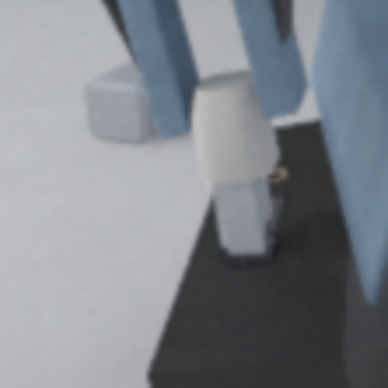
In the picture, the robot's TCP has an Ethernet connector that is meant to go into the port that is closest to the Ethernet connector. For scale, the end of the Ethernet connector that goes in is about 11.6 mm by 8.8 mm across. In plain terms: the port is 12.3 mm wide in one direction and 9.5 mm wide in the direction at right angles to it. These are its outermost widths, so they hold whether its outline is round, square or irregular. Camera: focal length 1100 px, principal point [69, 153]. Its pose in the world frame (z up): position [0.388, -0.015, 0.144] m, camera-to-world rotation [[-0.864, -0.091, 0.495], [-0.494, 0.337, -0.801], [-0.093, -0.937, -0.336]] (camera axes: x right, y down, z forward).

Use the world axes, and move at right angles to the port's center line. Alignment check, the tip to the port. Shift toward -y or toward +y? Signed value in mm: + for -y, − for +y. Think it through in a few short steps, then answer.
Move to the right ≈ -0.2 mm, along [-0.88, -0.44, 0.18]
Move further from the camera ≈ -1.1 mm, along [0.44, -0.90, -0.04]
y: -0.2 × -0.44 + -1.1 × -0.9 = 1.1 mm
Answer: -1.1

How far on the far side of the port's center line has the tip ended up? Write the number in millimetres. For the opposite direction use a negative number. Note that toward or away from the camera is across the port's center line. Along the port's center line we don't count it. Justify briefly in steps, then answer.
Tip at [253, 241], port at [254, 250]
Gap along the axis ≈ 1.5 mm
Pushed straight in, it lands at [254, 248]
Its miss has a component of 2.2 px further from the camera
Scale that way ≈ 2.08 px/mm
Offset = 2.2 / 2.08 = 1.1 mm
Answer: 1.1

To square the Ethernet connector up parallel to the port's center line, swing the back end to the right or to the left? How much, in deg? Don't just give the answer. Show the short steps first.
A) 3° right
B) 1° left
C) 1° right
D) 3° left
Tip at [253, 241]
30 mm back along its center line: [227, 94]
If it were straight, that would be at [218, 96]
The difference has a component of 10.0 px to the right
At about 5.45 px/mm, that's 10.0 / 5.45 = 1.8 mm
Its back end leans asin(1.8 / 30) = 3° that way, so its tip points to the left
Answer: D

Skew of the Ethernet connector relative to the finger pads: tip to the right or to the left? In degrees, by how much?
5° left

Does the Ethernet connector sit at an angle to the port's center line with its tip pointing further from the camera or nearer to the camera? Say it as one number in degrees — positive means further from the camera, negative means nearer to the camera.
1

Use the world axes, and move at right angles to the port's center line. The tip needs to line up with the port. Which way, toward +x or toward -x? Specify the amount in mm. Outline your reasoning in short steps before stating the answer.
Move to the right ≈ -0.2 mm, along [-0.88, -0.44, 0.18]
Move further from the camera ≈ -1.1 mm, along [0.44, -0.90, -0.04]
x: -0.2 × -0.88 + -1.1 × 0.44 = -0.3 mm
Answer: 0.3 mm -x

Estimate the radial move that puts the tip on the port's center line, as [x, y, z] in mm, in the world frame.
[-0.3, 1.0, 0.0]

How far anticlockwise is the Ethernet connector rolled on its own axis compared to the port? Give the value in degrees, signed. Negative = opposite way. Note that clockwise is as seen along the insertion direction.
-5

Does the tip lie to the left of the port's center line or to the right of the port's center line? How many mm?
0.2 mm right

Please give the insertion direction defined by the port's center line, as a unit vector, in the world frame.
[-0.17, -0.05, -0.98]

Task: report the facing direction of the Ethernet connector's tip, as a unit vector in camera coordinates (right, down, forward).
[0.21, 0.93, 0.30]
